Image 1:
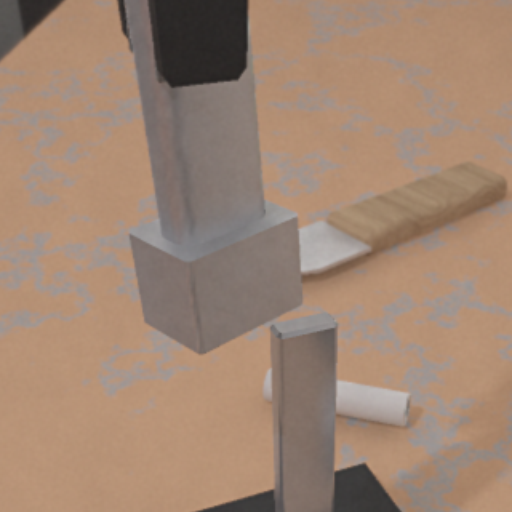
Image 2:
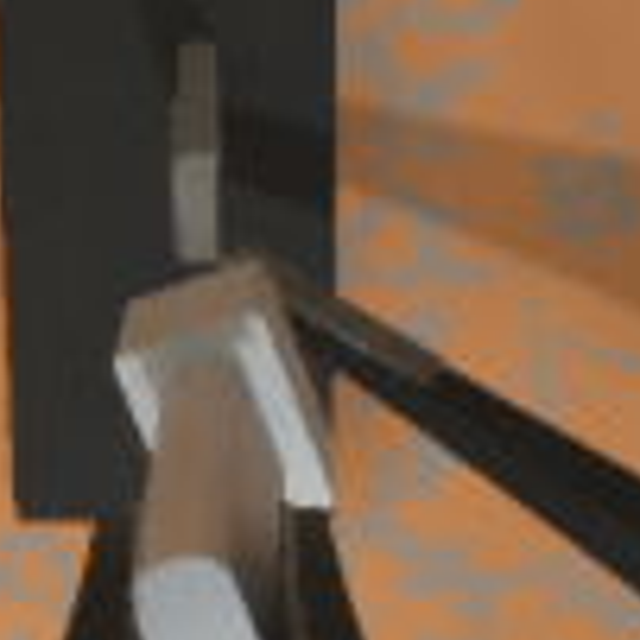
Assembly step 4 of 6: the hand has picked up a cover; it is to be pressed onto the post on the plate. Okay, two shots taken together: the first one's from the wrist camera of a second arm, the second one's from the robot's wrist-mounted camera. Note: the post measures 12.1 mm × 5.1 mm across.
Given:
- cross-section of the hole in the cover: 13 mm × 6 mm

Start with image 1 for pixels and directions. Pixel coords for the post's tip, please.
[304, 322]

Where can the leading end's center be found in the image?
[225, 313]

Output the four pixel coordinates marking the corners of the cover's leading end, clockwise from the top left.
[141, 322], [246, 274], [306, 304], [200, 357]

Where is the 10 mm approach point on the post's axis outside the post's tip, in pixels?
[304, 273]

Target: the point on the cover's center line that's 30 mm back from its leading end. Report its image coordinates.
[204, 136]

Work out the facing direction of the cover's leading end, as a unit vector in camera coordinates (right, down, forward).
[0.01, 0.79, 0.61]

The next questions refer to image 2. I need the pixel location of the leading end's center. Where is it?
[229, 373]

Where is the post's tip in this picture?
[197, 212]

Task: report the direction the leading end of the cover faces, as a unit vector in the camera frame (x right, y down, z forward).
[0.06, -0.36, 0.93]

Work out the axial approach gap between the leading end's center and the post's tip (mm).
7.5 mm

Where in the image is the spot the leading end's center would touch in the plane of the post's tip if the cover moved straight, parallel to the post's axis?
[228, 349]

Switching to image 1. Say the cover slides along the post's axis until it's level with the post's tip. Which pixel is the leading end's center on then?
[227, 350]

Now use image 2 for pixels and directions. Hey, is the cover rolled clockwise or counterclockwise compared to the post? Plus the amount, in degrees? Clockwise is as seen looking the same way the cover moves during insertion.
counterclockwise, 19.9°

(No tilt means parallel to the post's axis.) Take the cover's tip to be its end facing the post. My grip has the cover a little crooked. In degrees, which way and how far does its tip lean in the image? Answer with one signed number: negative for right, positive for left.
-2.6°

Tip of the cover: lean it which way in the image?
Left

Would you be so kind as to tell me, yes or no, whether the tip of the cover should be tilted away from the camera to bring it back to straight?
Yes

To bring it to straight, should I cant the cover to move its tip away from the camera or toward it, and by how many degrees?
Tip away from the camera, 2.0°

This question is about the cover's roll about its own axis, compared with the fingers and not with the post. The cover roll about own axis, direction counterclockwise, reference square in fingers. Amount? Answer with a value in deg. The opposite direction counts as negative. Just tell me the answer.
19.9

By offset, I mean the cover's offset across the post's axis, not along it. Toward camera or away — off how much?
15.8 mm away from the camera.

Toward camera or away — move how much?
15.8 mm toward the camera.
